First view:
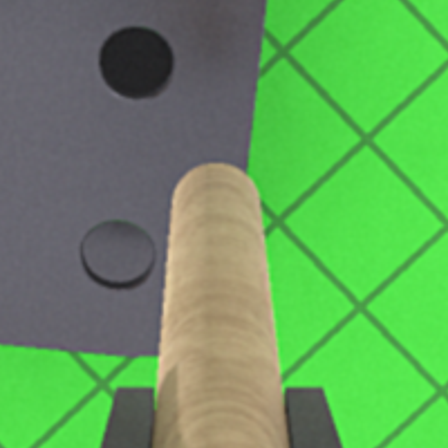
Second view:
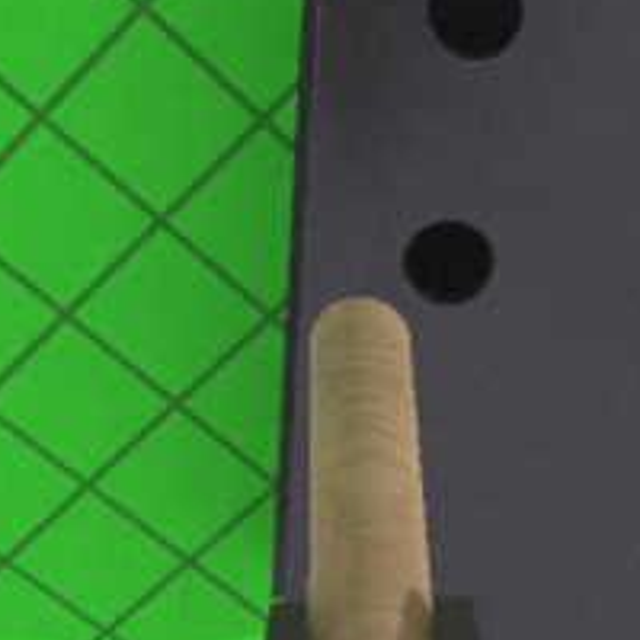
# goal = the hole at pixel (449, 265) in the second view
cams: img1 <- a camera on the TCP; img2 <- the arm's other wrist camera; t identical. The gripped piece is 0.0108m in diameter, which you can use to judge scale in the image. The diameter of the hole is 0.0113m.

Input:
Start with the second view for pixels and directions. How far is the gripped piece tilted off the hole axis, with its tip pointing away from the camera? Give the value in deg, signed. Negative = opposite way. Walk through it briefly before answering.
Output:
If it were straight, the gripped piece would be seen about 24° from end-on
It's seen about 27° from end-on
Its tail end leans 27 - 24 = 3° farther from the camera, so its tip points closer to the camera
=> -3
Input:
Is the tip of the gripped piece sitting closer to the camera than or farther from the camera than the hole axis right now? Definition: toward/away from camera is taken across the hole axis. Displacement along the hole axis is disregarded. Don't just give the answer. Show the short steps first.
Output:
The second view: tip at (359, 336), hole at (449, 265)
The first view: tip at (216, 201), hole at (136, 63)
Let g be the gap along the axis, d the offset away from the second view's camera, and s the offset to the right in the second view
s ≈ -11.1 mm
In the second view it looks 6.2 mm out along the axis: 0.38 g + 0.92 d + 0.06 s = 6.2
In the first view it looks 15.0 mm out along the axis: 0.27 g - 0.93 d + 0.23 s = 15.0
Solving: g = 37.4 mm, d = -8.0 mm
=> closer
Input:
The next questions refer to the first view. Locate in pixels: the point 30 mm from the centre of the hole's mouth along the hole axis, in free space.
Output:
(124, 126)
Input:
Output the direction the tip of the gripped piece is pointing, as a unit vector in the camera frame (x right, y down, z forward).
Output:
[0.01, -0.14, 0.99]
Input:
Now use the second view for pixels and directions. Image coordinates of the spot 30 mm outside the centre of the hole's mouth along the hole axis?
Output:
(462, 368)
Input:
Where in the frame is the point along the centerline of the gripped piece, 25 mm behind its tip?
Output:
(364, 456)
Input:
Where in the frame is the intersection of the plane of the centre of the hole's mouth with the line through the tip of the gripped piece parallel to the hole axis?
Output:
(356, 210)
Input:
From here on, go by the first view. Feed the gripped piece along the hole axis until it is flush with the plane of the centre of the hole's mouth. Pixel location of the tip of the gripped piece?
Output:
(213, 111)
